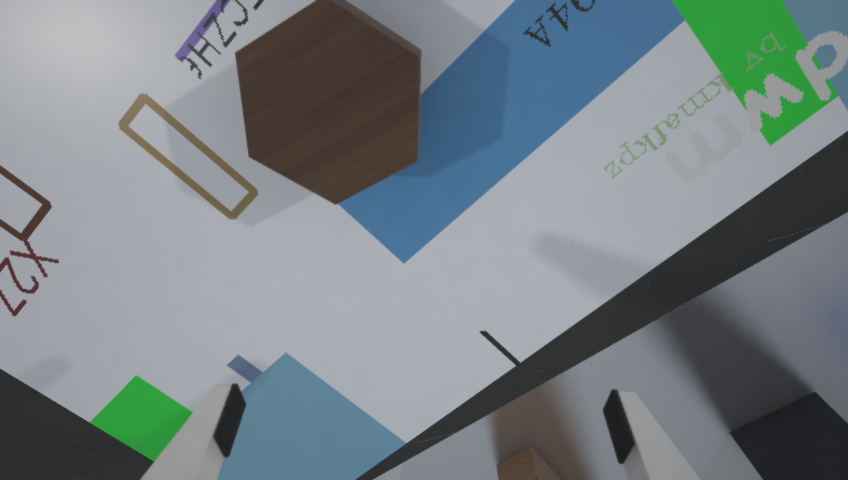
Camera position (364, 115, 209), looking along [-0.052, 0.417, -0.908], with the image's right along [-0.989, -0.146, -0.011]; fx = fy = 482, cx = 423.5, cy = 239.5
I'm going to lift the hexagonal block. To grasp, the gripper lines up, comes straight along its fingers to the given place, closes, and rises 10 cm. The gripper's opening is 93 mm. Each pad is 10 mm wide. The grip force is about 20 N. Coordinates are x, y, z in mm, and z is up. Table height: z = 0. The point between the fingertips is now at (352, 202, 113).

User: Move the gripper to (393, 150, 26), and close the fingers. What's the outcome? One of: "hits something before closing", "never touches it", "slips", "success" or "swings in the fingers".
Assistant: success

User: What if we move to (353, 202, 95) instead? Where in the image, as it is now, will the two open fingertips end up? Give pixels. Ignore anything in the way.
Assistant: (260, 348) and (581, 353)

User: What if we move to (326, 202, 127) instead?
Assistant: (337, 449) and (737, 456)

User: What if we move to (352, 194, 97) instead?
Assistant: (263, 329) and (595, 334)

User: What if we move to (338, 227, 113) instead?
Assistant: (293, 468) and (627, 473)
